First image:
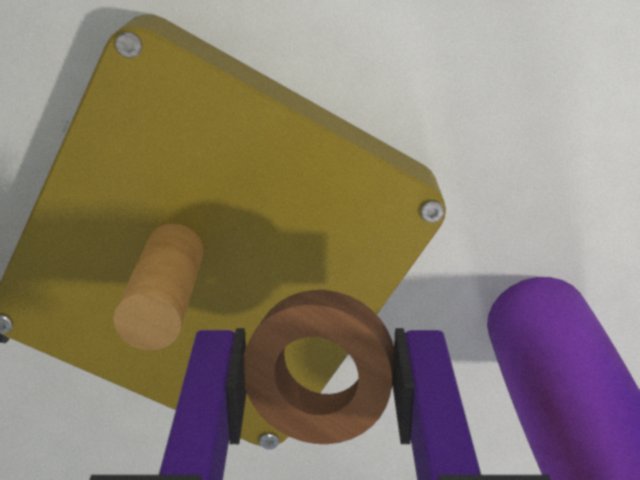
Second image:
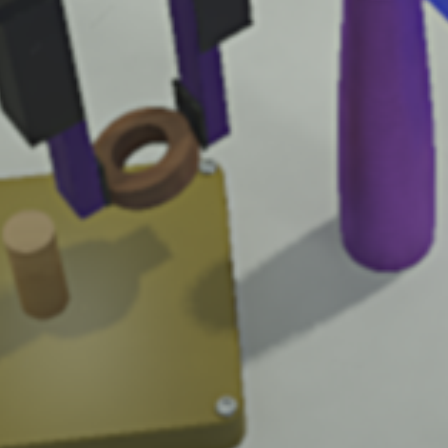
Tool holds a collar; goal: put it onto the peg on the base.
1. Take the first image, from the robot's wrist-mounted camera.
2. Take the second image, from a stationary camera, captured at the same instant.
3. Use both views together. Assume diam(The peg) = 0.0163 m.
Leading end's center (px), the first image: (323, 357)
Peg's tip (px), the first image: (147, 322)
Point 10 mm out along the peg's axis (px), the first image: (138, 346)
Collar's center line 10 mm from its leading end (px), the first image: (316, 375)
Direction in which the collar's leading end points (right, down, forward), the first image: [0.18, -0.27, 0.95]
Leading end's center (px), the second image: (150, 168)
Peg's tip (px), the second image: (28, 231)
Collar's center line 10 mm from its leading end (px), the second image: (140, 148)
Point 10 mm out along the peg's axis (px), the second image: (23, 212)
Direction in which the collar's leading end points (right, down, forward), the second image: [0.26, 0.65, 0.71]
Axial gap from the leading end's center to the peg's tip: 5 mm
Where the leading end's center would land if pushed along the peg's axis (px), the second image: (152, 178)
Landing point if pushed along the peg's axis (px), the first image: (323, 344)
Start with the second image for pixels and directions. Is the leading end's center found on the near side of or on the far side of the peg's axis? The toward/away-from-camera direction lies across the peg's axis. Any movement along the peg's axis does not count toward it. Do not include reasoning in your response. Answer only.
Far side
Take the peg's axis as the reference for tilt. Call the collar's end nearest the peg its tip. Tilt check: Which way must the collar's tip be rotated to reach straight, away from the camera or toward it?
The tip must be rotated 6° away from the camera.
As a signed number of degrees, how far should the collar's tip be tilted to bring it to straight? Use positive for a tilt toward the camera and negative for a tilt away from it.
-6°
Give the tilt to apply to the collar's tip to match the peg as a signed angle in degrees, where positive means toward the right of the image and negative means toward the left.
-13°
